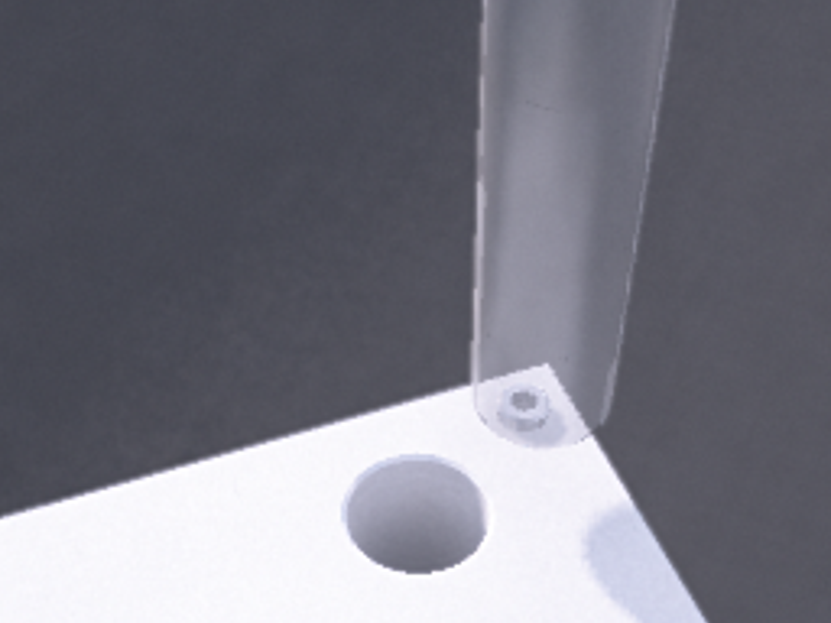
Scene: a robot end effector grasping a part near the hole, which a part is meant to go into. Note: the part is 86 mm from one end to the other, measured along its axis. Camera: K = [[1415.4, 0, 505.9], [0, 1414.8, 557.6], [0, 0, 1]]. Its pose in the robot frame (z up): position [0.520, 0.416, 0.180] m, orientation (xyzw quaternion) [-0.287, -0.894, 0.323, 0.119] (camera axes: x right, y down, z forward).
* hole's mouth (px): [418, 512]
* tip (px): [541, 399]
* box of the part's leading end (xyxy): [478, 352, 603, 449]
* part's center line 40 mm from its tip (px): [573, 63]
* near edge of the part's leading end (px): [539, 449]
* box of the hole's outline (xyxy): [345, 457, 490, 571]
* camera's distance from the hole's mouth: 14.4 cm
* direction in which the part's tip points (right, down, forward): [-0.04, 0.55, 0.84]
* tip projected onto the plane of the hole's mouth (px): [534, 456]
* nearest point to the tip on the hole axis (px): [419, 456]

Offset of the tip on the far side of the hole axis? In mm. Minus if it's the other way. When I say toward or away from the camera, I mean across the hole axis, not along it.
+8.6

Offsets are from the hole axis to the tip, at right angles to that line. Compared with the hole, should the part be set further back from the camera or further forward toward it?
Further forward

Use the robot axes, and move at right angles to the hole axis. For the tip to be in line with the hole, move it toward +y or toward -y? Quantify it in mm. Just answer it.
-y, 0.5 mm

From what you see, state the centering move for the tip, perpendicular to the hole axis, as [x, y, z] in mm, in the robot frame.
[14.3, -0.5, -0.2]

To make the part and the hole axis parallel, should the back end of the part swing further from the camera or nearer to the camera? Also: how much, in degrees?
further, 3 degrees

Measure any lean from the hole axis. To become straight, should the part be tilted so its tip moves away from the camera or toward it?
It should be tilted so its tip moves toward the camera.

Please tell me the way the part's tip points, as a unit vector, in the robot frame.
[-0.06, -0.11, -0.99]
